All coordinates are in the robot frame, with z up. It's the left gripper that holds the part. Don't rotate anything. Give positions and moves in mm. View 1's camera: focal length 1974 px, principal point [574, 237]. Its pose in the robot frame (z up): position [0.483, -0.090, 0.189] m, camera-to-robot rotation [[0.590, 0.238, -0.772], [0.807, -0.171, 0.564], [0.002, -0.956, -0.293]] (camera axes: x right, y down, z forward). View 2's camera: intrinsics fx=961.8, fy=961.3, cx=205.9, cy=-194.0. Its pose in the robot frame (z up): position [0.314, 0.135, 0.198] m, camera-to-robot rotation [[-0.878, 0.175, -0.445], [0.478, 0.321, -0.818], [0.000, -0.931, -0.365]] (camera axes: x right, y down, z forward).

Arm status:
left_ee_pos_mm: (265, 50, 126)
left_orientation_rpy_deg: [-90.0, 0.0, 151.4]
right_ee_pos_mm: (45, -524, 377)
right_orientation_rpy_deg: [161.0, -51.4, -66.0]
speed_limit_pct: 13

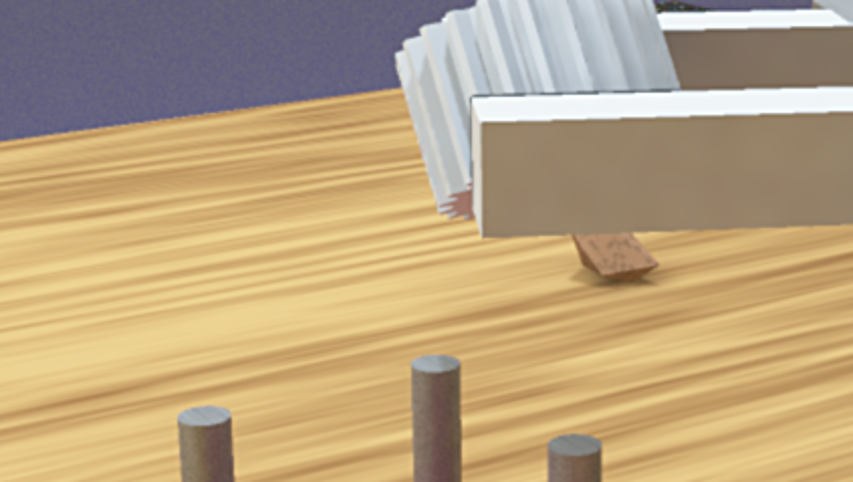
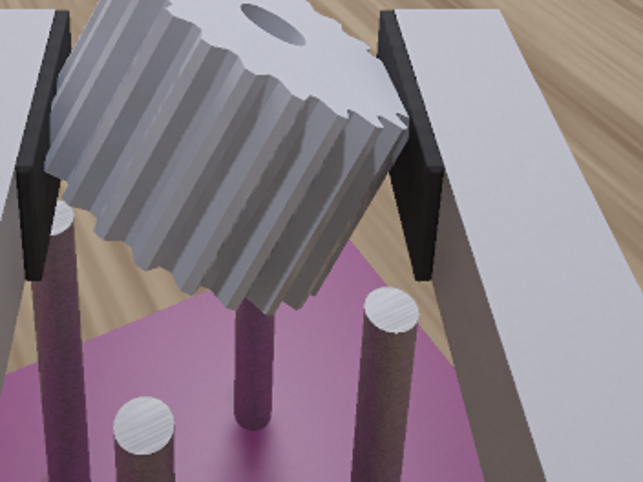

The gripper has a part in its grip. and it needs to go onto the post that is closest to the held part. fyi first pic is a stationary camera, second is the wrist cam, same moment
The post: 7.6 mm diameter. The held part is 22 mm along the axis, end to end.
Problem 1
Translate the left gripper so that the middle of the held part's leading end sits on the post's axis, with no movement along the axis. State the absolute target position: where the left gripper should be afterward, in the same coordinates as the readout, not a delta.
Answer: (270, 48, 126)
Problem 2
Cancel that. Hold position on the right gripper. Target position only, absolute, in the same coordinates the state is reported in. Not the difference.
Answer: (45, -524, 377)
